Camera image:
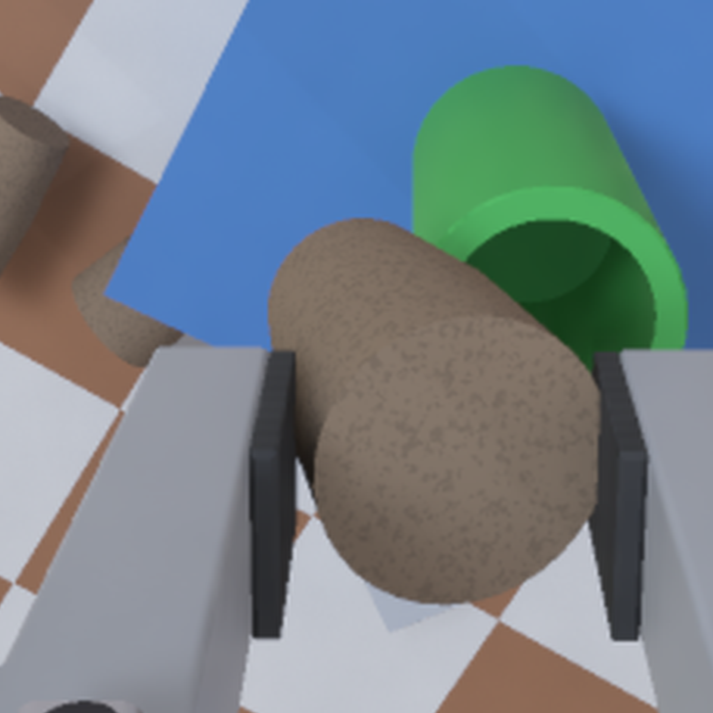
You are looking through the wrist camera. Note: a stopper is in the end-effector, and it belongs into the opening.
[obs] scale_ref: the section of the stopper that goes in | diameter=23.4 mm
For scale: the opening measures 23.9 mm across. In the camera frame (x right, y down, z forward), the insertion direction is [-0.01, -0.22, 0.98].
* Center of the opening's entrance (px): (550, 320)
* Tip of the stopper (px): (356, 305)
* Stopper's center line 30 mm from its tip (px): (434, 418)
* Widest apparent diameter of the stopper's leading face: 182 px
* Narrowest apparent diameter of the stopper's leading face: 166 px
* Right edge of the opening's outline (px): (656, 312)
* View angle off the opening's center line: 20.9°
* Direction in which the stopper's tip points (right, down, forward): [-0.26, -0.20, 0.94]
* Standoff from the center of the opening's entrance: 13.9 mm
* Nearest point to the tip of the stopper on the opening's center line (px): (561, 367)
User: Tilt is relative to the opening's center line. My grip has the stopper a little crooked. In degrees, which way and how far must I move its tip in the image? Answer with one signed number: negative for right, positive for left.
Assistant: -14.8°
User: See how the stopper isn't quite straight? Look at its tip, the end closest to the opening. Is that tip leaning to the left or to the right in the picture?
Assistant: Left
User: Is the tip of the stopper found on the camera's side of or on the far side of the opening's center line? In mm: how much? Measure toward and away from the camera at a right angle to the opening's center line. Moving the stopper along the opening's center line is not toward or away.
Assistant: Camera's side, 8.5 mm
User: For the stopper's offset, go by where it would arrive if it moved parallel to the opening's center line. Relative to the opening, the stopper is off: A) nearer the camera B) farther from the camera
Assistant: A
